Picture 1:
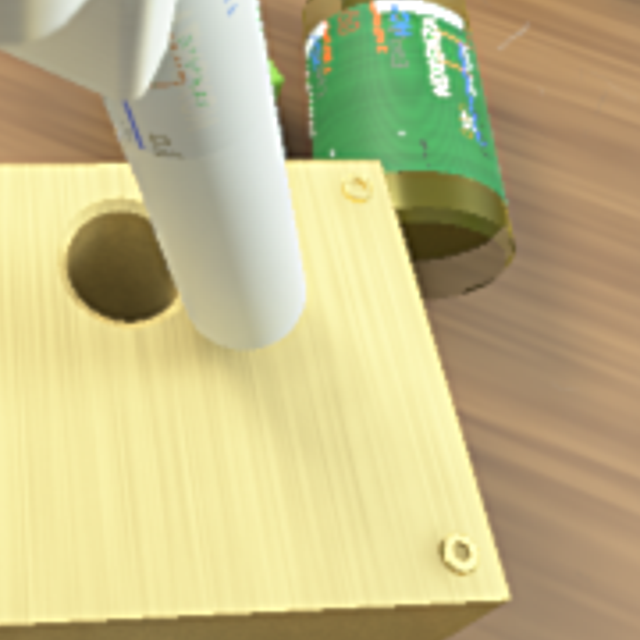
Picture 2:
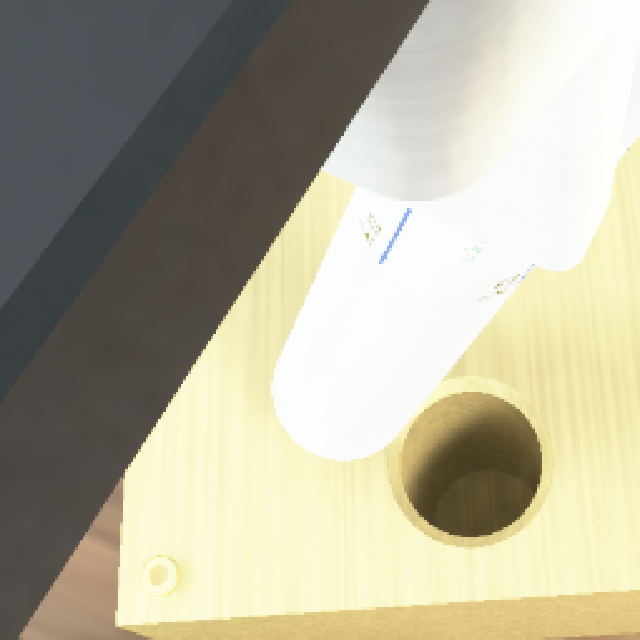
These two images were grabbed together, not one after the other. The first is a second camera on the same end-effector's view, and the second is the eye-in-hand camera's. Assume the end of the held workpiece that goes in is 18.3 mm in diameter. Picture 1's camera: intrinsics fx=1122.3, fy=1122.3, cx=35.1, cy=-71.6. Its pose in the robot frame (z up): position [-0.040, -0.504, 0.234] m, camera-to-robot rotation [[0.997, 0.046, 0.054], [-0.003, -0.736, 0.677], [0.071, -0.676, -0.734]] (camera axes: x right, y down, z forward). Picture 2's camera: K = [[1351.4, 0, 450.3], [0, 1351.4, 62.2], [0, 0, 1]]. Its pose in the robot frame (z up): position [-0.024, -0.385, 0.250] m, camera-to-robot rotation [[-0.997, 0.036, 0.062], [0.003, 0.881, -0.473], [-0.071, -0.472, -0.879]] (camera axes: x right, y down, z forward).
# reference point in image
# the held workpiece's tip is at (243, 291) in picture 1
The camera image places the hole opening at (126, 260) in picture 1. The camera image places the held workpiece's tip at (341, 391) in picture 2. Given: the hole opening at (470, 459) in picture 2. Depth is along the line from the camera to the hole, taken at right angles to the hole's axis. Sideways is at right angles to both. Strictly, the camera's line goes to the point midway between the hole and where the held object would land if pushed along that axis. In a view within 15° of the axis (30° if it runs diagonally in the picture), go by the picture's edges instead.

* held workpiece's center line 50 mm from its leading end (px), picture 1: (197, 124)
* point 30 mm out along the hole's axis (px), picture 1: (154, 161)
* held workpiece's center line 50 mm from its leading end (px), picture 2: (430, 245)
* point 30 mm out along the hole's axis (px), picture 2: (454, 402)
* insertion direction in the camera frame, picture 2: [0.07, 0.47, 0.88]
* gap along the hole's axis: 7 mm
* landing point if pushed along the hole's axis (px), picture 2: (348, 404)
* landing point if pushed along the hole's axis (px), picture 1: (234, 310)
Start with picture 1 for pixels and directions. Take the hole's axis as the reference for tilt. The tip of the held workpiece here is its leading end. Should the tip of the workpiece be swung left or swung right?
It should be swung left.
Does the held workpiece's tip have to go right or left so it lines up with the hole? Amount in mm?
left, 18 mm
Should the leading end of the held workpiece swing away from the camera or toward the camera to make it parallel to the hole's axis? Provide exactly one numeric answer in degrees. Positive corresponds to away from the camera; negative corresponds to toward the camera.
-10
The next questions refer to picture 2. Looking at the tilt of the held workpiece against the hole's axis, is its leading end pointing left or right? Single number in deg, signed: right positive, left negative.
-18
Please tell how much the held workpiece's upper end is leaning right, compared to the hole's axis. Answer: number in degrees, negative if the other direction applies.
18
